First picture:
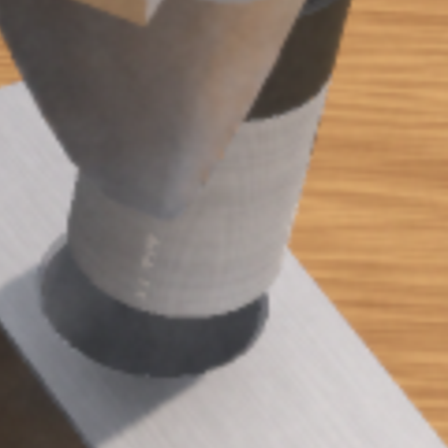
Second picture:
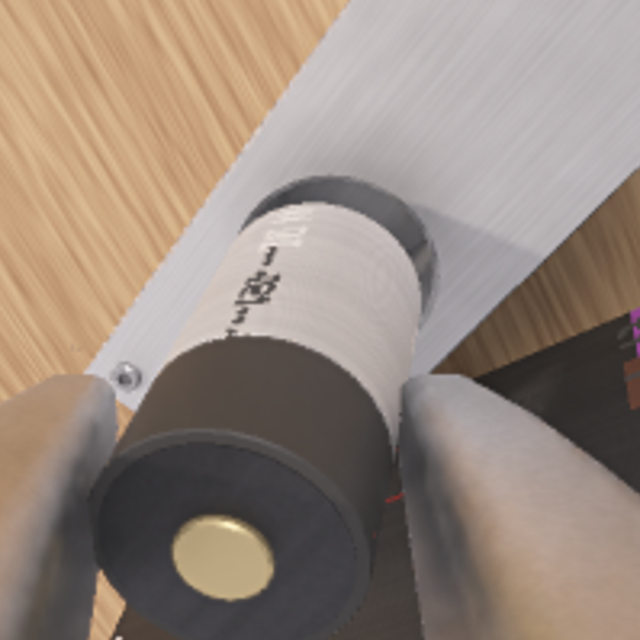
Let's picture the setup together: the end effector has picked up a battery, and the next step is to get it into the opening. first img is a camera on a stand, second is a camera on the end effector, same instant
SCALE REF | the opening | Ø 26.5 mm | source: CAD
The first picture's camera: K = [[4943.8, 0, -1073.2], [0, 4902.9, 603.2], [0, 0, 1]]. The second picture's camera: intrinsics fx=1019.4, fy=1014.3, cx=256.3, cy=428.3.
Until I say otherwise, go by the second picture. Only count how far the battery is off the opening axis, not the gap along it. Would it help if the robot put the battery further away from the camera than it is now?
Yes

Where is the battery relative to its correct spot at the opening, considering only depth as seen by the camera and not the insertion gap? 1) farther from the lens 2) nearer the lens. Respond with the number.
2

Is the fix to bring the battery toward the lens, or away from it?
Away from the lens, 1 mm.

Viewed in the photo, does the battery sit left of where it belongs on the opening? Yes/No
Yes

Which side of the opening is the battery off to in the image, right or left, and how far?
Left, 1 mm

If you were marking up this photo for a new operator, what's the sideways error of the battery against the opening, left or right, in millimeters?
Left, 1 mm
